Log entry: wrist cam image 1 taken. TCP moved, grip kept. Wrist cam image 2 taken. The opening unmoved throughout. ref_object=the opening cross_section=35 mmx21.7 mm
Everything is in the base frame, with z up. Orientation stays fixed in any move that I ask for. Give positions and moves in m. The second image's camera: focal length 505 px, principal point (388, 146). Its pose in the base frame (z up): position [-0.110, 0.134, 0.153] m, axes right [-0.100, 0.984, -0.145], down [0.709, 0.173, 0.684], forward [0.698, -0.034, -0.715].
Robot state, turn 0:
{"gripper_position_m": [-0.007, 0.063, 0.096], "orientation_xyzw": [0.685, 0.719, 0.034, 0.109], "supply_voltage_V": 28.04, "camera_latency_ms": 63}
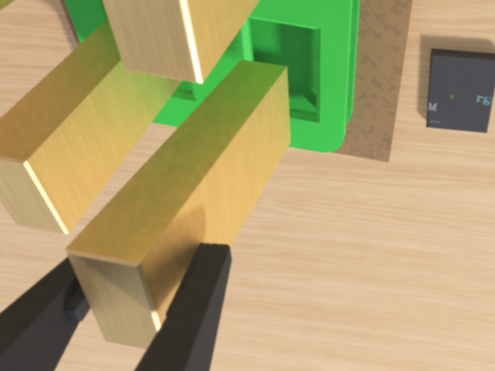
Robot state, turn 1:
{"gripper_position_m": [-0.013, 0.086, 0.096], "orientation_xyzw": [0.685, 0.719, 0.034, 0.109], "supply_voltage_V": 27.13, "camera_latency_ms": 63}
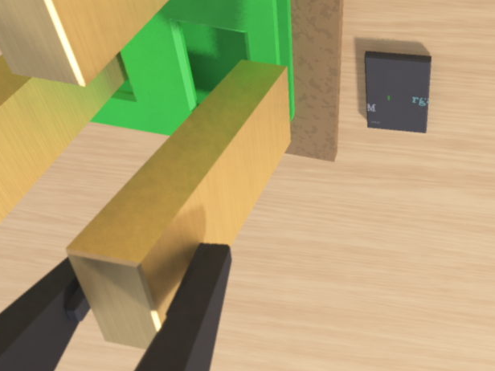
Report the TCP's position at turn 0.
[-0.007, 0.063, 0.096]

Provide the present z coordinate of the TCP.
0.096
